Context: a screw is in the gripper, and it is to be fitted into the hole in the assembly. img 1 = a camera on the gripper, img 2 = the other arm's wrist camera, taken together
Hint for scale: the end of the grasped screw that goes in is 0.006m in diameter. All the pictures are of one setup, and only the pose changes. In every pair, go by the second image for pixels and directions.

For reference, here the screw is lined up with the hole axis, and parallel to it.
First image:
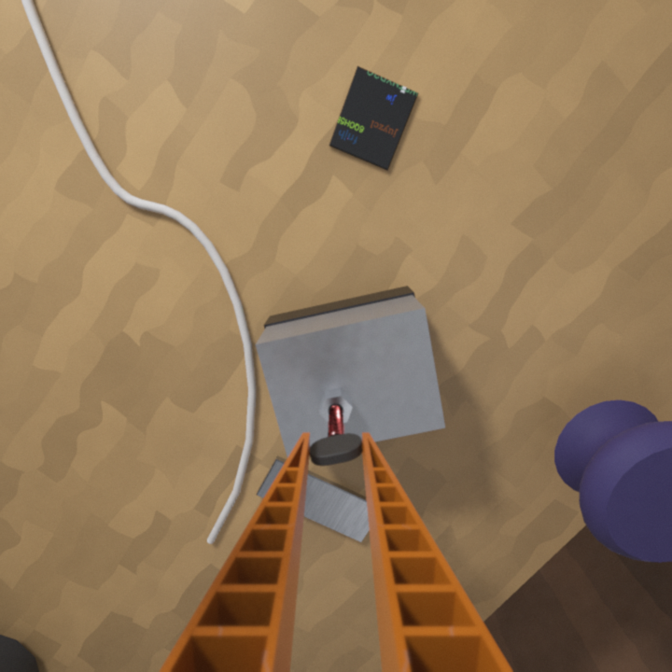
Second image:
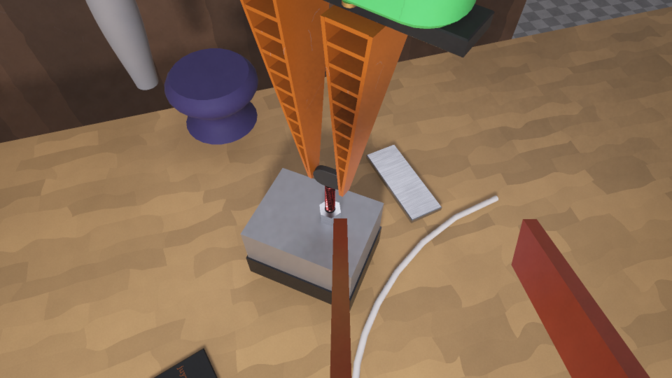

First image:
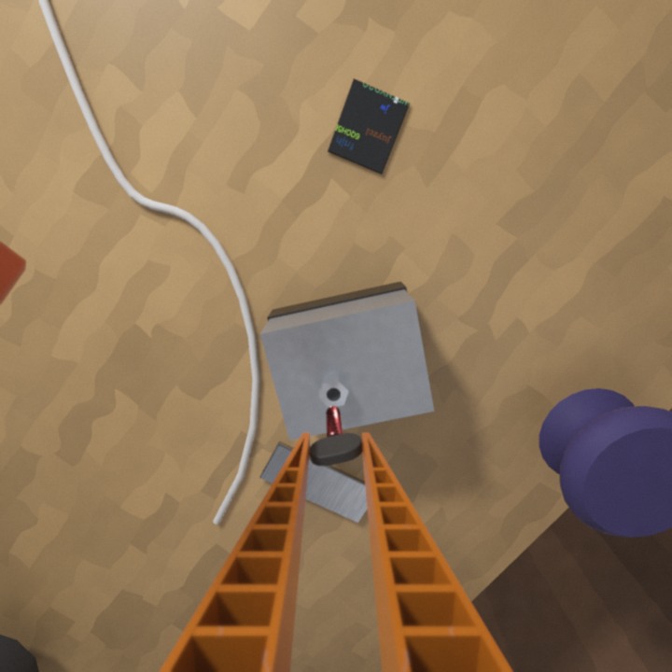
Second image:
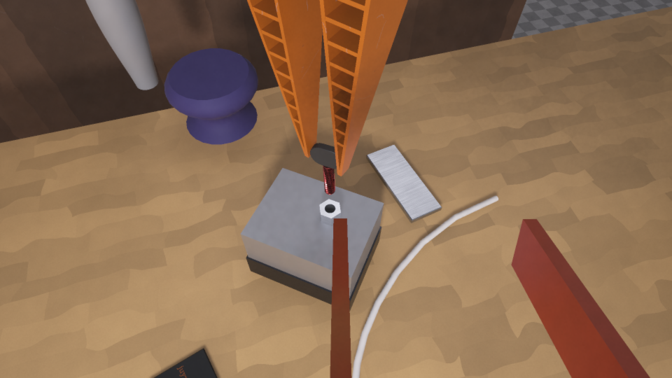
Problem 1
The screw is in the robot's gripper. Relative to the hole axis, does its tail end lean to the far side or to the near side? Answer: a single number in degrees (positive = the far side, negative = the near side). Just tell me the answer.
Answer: 1
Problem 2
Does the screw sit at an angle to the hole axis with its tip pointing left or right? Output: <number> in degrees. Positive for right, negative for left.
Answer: 2
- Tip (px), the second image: (329, 190)
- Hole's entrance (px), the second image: (330, 208)

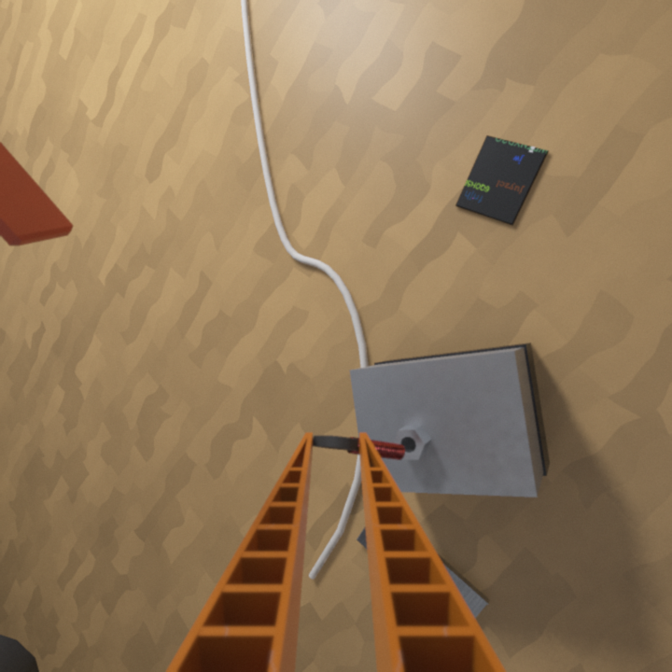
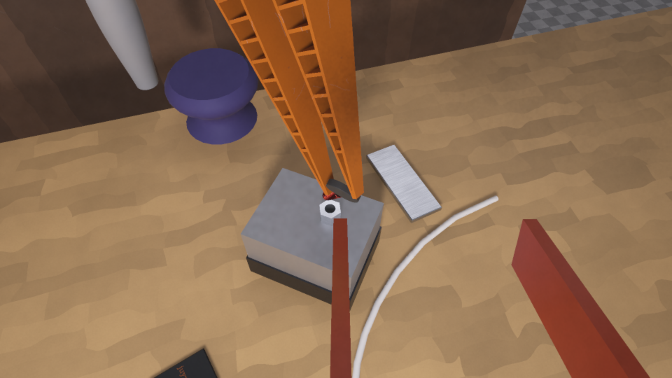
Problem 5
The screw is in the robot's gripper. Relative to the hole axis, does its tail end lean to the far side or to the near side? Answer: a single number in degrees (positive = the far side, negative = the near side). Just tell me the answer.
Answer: -30
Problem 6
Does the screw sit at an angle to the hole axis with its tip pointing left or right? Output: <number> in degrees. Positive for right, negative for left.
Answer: -17
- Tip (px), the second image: (327, 195)
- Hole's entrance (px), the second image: (330, 208)

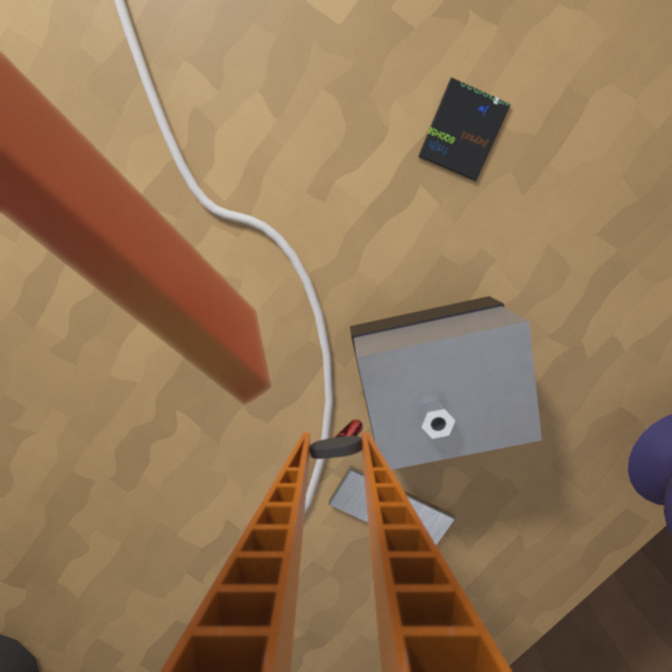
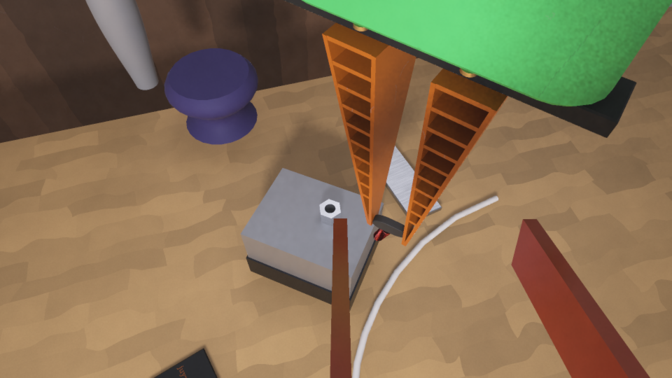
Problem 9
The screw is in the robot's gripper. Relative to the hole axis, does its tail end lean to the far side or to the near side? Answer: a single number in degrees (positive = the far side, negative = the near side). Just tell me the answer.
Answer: -19
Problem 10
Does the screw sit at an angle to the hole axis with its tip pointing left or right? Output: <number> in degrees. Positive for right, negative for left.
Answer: -8
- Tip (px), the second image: (378, 236)
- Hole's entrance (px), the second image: (330, 208)
